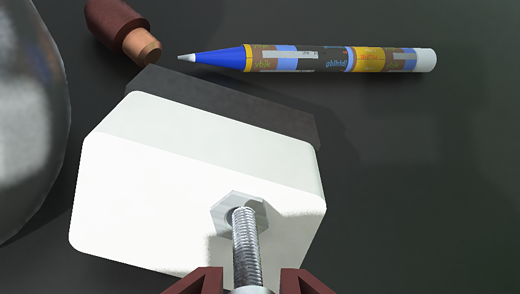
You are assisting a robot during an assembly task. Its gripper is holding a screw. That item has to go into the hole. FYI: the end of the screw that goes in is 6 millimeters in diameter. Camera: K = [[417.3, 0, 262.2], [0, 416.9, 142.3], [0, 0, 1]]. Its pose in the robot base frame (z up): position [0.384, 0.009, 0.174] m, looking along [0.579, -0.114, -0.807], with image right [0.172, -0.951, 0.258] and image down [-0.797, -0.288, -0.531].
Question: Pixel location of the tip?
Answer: (243, 215)
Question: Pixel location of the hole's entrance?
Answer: (239, 219)
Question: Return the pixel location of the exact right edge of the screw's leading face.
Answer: (255, 215)
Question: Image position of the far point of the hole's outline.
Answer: (238, 230)
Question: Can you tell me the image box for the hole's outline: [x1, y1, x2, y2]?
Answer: [226, 208, 252, 230]
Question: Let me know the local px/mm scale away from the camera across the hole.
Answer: 3.1
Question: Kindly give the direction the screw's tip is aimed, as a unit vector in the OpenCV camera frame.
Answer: [-0.08, -0.50, 0.86]
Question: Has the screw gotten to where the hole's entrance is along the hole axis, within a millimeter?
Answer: No
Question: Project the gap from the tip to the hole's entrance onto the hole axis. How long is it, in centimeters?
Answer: 0.71 cm
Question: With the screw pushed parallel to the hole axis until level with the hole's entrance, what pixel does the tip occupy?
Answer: (245, 199)
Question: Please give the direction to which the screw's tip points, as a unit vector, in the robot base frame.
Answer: [0.89, 0.12, -0.45]
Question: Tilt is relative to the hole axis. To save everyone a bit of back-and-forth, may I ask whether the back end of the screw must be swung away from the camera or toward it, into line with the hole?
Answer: Toward
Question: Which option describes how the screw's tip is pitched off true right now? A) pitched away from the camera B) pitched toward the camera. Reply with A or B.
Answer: B
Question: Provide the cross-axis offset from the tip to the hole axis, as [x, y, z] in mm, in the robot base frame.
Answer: [-3.3, -0.3, -5.7]
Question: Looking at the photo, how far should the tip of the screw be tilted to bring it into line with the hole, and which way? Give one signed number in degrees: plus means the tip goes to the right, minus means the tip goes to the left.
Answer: 6°
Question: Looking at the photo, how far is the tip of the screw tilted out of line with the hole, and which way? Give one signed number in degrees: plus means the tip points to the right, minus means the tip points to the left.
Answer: -6°
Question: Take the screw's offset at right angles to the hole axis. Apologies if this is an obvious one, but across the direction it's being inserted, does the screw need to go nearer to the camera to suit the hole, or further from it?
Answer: further
